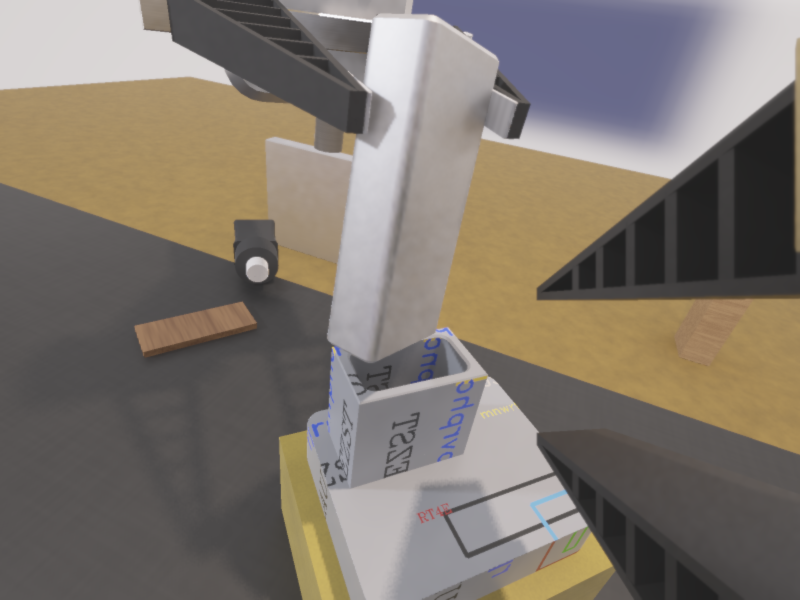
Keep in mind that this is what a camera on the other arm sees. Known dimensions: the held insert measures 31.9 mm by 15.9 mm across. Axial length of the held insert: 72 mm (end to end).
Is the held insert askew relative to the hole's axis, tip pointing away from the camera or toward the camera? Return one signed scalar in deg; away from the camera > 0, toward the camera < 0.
-13
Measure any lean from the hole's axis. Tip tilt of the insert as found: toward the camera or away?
As found, the tip is tilted 13° toward the camera.
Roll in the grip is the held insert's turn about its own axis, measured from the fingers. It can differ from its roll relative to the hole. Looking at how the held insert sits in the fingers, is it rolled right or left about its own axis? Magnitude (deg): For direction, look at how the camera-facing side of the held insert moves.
Right, 31 degrees
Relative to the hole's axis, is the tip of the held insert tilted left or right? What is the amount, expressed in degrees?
Left, 2 degrees
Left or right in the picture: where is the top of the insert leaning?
Right
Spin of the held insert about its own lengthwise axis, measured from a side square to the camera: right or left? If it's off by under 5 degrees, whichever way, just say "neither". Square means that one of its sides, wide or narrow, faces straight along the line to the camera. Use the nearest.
Left
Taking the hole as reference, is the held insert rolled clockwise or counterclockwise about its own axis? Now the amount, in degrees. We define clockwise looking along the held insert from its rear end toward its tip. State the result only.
Counterclockwise, 29 degrees
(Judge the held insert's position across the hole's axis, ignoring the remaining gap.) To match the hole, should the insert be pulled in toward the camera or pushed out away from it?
Pushed out
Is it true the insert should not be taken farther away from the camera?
No
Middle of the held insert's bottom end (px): [384, 337]
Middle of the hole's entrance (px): [409, 360]
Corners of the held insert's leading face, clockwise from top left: [328, 342], [395, 317], [433, 334], [370, 364]
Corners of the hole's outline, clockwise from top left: [346, 351], [444, 334], [472, 368], [367, 391]
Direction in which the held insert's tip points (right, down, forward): [-0.18, 0.92, 0.35]
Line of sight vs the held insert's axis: 65 degrees
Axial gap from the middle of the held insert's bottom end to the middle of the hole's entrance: 10.4 mm
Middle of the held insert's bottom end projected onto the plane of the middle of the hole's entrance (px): [380, 366]
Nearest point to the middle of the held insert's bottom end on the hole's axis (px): [414, 331]
